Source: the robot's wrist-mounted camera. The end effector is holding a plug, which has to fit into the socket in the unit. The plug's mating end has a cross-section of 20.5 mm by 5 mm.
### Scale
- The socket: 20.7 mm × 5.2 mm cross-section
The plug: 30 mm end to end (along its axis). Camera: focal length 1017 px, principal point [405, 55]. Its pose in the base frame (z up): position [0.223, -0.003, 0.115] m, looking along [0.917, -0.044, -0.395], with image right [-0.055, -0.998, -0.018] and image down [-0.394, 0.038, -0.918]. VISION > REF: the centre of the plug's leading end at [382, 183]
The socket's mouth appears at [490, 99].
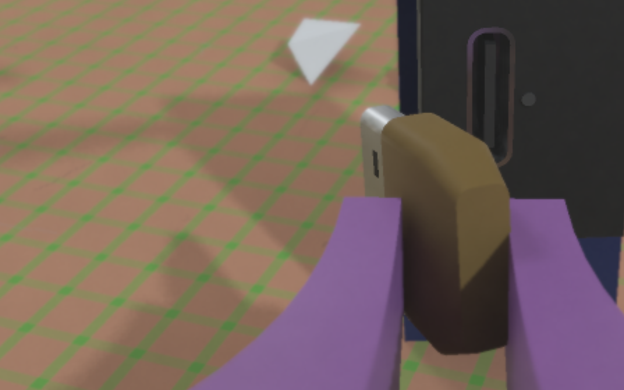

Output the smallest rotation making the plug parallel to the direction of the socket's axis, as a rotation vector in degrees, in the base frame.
[0, -12, -20]
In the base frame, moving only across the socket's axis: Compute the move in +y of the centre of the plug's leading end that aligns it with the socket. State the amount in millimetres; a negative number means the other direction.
-15.7
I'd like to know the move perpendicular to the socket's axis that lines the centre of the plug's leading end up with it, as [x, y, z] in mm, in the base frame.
[-0.3, -15.7, 2.9]
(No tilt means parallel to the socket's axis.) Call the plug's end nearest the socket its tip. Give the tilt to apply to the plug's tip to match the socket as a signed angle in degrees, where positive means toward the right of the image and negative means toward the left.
+20.9°
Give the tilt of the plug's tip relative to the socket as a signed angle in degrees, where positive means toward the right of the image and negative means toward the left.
-20.9°
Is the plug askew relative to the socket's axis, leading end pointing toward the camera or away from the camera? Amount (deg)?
9.8° away
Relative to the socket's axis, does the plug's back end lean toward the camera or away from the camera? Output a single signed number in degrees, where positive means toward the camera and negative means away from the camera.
+9.8
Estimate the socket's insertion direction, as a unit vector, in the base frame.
[1.00, -0.02, 0.00]
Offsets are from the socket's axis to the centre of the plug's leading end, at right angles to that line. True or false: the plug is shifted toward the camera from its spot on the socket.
False
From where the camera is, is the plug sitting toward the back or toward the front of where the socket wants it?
back
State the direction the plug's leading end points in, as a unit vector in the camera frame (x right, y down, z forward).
[-0.36, -0.17, 0.92]
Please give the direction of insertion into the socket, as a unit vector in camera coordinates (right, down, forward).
[-0.03, -0.39, 0.92]
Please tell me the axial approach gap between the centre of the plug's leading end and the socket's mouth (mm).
17.3
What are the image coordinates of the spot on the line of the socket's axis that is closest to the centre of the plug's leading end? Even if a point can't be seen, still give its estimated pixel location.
[505, 159]
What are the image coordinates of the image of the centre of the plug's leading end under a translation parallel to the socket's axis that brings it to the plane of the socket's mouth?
[380, 121]
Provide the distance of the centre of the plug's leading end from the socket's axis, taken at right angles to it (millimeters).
16.0
